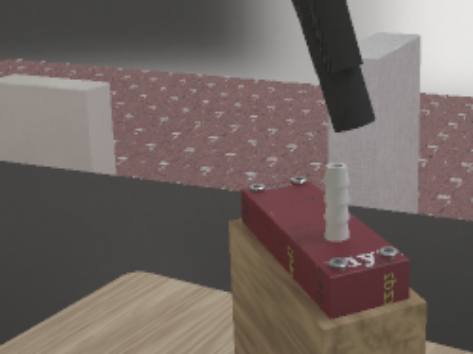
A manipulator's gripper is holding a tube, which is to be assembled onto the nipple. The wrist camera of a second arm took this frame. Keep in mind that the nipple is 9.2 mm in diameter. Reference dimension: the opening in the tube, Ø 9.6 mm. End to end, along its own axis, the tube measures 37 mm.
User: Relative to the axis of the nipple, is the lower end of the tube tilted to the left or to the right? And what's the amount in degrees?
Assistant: right, 16°
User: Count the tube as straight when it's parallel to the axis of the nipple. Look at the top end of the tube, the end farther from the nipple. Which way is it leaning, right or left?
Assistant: Left
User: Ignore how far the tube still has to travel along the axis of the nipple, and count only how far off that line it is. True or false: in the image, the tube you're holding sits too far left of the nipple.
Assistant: False
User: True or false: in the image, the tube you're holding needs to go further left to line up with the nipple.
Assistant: True
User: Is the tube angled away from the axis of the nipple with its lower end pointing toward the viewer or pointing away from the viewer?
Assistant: toward
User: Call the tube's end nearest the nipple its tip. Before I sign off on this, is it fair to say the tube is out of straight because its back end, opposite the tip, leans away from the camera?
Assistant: Yes
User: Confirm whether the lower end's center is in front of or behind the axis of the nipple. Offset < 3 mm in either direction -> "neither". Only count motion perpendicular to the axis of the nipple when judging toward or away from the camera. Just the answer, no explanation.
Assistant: in front
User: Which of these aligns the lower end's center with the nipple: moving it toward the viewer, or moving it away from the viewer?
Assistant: away
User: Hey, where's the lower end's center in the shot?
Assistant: [355, 126]
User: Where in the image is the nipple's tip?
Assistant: [336, 165]
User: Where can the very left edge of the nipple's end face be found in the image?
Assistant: [326, 165]
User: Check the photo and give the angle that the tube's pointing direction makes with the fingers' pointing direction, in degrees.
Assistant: 0°
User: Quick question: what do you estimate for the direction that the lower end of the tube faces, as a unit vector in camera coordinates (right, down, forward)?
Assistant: [0.28, 0.96, 0.11]
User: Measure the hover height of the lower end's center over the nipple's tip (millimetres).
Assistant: 17.0 mm
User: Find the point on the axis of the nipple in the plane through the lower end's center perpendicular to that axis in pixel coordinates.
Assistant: [336, 119]
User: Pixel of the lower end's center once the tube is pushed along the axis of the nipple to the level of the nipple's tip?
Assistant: [355, 172]
